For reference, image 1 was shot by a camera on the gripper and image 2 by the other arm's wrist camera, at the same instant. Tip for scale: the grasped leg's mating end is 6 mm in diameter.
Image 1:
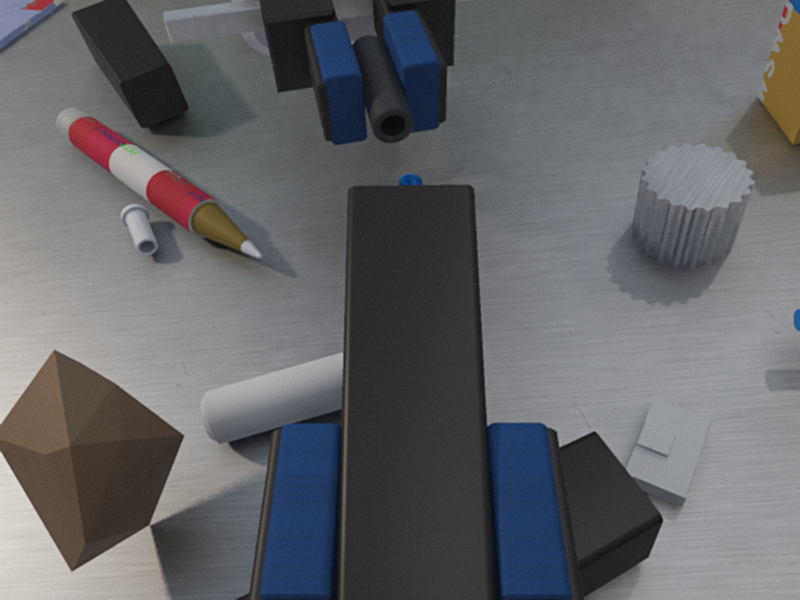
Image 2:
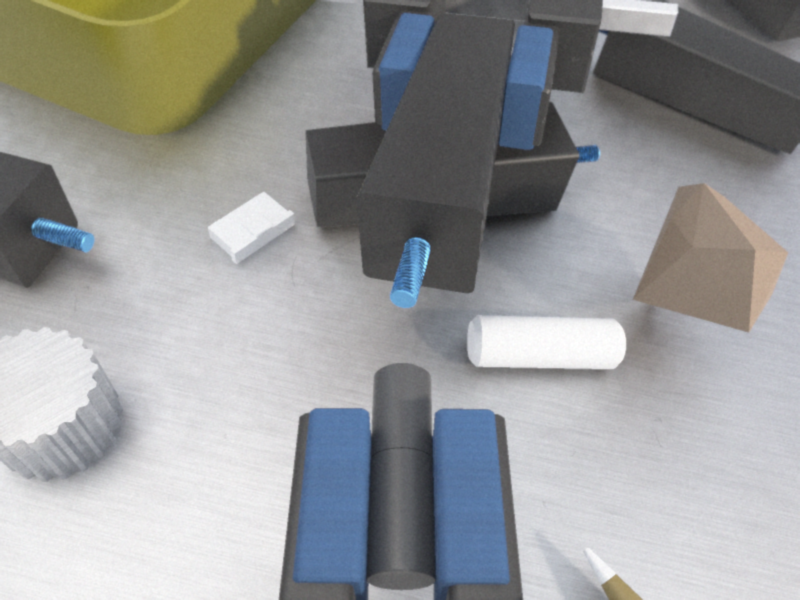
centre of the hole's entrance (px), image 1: (393, 127)
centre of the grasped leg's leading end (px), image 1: (410, 181)
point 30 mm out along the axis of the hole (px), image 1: (419, 203)
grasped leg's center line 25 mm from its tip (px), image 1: (411, 258)
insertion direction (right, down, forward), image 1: [-0.21, -0.76, 0.62]
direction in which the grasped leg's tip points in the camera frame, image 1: [0.00, -0.79, 0.61]
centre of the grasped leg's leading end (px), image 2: (402, 299)
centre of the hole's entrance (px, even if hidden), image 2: (402, 377)
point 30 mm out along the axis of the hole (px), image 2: (402, 260)
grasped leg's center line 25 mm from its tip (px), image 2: (425, 220)
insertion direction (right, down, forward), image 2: [-0.01, 0.79, -0.62]
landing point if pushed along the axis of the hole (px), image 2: (402, 381)
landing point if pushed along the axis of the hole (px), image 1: (393, 132)
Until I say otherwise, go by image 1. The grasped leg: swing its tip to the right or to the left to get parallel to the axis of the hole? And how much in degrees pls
12° left
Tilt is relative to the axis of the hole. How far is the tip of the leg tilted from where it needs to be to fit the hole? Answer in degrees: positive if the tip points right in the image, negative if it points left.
+12°
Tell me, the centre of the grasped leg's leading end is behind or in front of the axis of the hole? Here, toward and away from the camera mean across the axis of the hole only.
behind
